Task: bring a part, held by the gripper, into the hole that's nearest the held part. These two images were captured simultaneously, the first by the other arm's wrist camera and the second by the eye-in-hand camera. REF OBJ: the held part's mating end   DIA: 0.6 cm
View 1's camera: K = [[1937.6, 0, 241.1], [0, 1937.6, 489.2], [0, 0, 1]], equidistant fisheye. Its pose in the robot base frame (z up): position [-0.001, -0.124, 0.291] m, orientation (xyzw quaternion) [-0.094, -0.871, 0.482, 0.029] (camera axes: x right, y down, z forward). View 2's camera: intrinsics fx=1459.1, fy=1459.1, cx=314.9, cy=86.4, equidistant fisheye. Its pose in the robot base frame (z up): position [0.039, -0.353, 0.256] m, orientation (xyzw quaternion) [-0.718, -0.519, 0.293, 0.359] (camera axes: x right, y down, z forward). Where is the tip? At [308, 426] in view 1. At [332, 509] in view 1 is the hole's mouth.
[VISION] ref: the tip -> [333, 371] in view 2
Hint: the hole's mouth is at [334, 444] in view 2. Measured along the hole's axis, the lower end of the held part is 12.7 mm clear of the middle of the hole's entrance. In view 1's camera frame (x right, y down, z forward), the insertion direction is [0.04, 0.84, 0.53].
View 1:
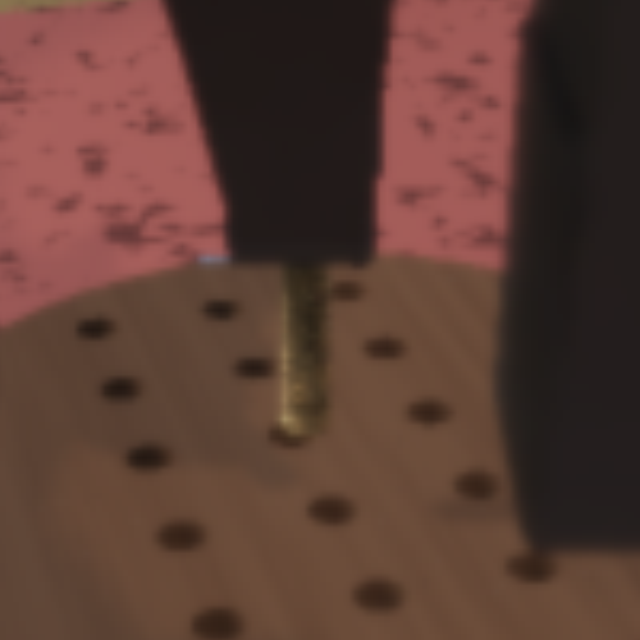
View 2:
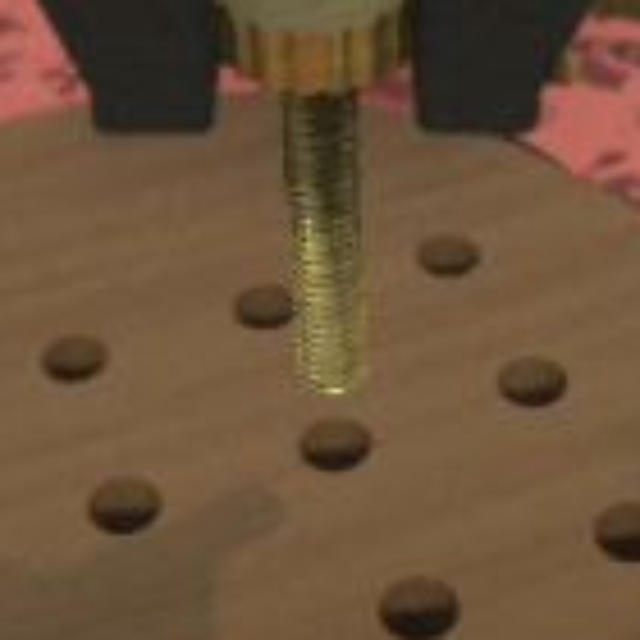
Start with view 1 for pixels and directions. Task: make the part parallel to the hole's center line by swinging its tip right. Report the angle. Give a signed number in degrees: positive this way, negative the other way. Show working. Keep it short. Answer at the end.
Tip at [308, 426]
20 mm back along its center line: [305, 284]
If it were straight, that would be at [304, 284]
The difference has a component of 0.7 px right
At about 8.26 px/mm, that's 0.7 / 8.26 = 0.1 mm
Its tail end leans asin(0.1 / 20) = 0° that way
Answer: 0
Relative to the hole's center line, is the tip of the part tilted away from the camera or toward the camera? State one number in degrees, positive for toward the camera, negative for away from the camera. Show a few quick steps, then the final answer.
If it were straight, the part would be seen about 60° from end-on
It's seen about 59° from end-on
Its tail end leans 60 - 59 = 1° toward the camera, so its tip points away from the camera
Answer: -1
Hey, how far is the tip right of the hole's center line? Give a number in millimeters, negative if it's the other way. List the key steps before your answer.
Tip at [308, 426], hole at [332, 509]
Gap along the axis ≈ 12.7 mm
Pushed straight in, it lands at [310, 510]
Its miss has a component of 22.4 px left
Scale that way ≈ 7.71 px/mm
Offset = 22.4 / 7.71 = 2.9 mm
Answer: -2.9
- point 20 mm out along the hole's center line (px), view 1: [330, 374]
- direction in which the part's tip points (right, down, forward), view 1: [0.04, 0.84, 0.54]
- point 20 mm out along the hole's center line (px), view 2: [325, 285]
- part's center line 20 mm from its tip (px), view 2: [323, 186]
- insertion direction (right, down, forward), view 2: [0.05, 0.82, 0.57]
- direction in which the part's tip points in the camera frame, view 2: [0.04, 0.82, 0.57]
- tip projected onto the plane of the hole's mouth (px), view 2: [338, 468]
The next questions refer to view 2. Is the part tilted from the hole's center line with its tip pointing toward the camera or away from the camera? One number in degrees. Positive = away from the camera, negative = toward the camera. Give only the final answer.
0
